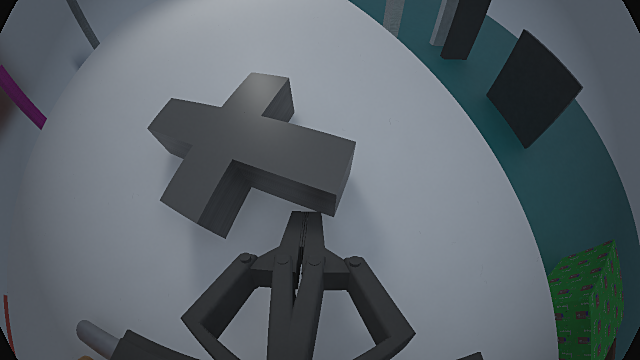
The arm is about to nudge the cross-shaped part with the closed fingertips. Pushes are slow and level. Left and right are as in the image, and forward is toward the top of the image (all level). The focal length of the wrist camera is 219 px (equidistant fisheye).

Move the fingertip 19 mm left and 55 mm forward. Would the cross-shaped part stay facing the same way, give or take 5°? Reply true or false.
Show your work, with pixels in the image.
The push goes from (306, 220) to (280, 137).
In the image, it goes mostly up.
The center of mass is at (235, 147). Projected to the push's height, it's at (241, 157).
The push's line passes right of the center of mass.
Pushing up, right of the center of mass, turns it counterclockwise.
Answer: false

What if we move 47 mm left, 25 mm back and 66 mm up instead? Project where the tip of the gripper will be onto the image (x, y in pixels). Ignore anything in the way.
(128, 230)
